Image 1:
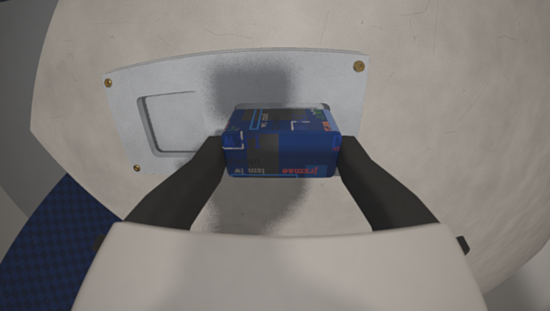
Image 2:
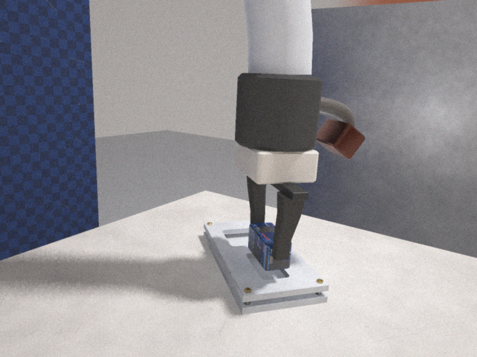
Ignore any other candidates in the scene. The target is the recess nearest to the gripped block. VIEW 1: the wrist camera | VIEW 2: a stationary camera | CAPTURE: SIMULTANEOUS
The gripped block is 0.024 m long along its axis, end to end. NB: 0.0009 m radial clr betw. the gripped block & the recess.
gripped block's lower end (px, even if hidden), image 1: (281, 129)
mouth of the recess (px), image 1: (282, 125)
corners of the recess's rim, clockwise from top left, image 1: (233, 103), (331, 103), (326, 145), (238, 145)
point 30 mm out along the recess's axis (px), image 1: (282, 158)
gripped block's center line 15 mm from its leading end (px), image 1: (281, 146)
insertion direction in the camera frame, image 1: [0.03, -0.56, 0.83]
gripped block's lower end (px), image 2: (267, 257)
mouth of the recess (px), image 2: (266, 264)
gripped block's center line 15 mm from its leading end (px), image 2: (268, 241)
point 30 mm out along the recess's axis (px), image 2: (268, 233)
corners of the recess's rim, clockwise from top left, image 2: (244, 253), (269, 251), (290, 277), (262, 280)
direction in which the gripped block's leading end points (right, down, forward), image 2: [-0.05, 0.97, 0.23]
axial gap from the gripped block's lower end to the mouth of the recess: 6.9 mm
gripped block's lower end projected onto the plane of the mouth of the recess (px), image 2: (267, 264)
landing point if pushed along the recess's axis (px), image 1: (281, 123)
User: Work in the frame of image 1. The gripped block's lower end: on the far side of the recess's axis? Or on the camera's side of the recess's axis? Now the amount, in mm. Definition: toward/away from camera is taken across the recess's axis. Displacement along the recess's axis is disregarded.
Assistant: 0.8 mm to the camera's side
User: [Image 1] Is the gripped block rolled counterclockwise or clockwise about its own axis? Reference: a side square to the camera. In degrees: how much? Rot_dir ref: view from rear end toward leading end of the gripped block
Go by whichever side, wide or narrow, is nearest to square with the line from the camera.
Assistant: 0°
